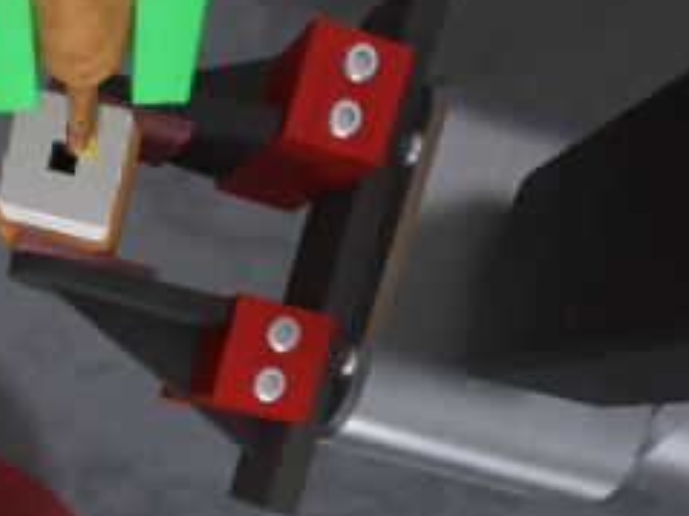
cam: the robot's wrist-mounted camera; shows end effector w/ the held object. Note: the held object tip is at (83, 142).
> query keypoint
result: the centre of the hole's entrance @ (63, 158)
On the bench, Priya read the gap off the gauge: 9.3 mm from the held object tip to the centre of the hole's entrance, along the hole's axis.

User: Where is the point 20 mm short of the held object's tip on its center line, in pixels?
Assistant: (83, 85)

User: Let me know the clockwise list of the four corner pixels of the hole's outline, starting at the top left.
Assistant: (53, 139), (81, 146), (74, 175), (47, 169)

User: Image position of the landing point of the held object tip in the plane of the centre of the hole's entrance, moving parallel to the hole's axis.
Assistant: (83, 163)

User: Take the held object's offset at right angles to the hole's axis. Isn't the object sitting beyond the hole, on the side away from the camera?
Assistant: No

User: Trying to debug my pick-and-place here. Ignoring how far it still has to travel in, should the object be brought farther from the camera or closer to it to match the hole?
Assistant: Farther

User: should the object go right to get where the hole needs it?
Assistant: no

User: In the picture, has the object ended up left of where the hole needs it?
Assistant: No

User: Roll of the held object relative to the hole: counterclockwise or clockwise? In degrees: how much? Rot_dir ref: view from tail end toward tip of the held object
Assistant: Unclear from this view: somewhere between 8 degrees clockwise and 20 degrees counterclockwise. I'd look again from closer, or from another side.
